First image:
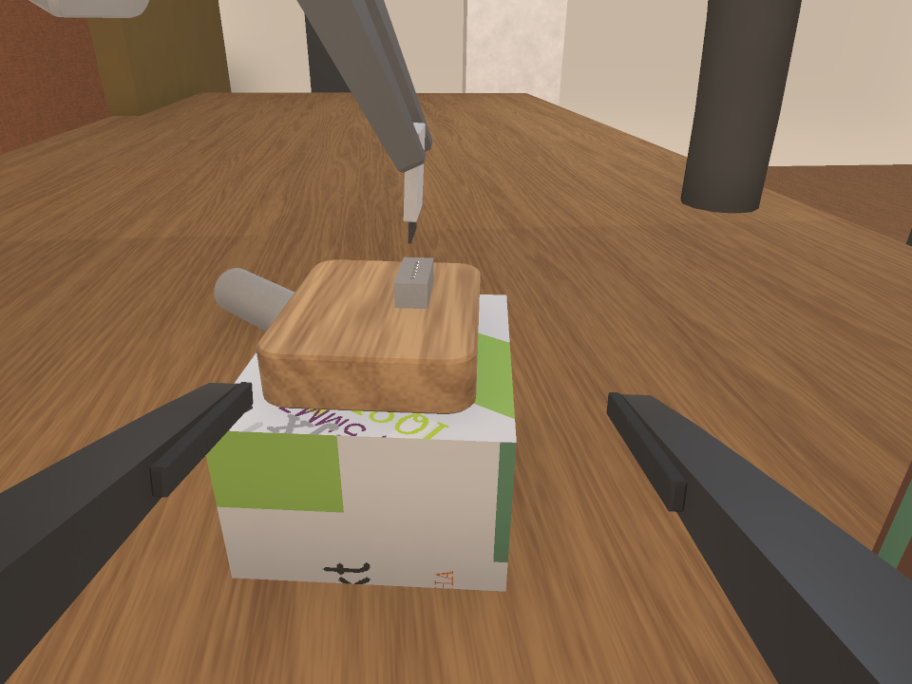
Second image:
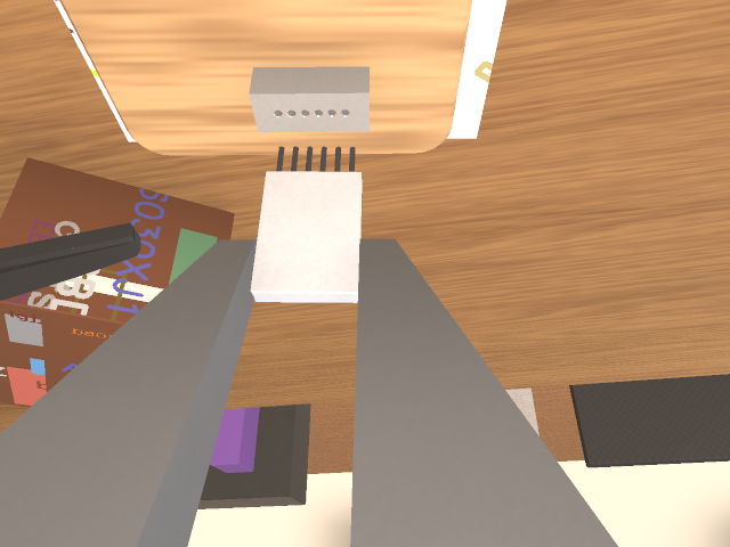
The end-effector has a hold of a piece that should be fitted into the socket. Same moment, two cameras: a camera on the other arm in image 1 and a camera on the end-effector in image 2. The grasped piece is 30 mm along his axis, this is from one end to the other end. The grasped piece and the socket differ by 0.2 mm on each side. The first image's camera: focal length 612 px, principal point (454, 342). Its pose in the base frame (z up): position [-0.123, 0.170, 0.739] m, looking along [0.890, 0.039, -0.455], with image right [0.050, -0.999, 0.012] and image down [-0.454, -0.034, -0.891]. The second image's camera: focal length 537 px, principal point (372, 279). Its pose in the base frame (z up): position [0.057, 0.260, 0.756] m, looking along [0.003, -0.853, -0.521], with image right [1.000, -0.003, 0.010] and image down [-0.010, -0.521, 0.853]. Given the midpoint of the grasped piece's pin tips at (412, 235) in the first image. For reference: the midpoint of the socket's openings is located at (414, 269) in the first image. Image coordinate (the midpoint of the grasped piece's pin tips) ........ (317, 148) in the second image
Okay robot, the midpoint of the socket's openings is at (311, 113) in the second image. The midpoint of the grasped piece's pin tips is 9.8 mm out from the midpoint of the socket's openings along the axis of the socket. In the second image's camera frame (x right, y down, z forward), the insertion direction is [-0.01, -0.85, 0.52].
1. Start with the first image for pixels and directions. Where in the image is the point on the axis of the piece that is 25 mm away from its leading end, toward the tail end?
(415, 146)

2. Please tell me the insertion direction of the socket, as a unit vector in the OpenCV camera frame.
[-0.01, 0.89, 0.45]

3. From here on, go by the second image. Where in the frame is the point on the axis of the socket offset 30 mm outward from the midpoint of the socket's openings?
(302, 242)

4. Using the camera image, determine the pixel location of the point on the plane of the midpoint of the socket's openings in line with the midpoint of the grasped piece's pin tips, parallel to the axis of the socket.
(319, 110)

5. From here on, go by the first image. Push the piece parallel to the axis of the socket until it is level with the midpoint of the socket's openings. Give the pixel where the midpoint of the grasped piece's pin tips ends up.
(413, 268)

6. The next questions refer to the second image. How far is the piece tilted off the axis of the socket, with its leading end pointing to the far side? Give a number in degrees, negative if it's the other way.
-3

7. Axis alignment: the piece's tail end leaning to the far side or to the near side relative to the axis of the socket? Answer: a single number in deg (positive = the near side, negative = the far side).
-3

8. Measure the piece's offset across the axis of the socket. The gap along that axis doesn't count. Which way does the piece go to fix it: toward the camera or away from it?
Away from the camera, 0.9 mm.

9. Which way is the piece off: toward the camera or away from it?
Toward the camera, 0.9 mm.

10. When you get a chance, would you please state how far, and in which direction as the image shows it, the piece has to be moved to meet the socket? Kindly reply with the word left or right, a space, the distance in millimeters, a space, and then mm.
left 1.4 mm

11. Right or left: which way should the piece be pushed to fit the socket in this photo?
It should be pushed to the left.
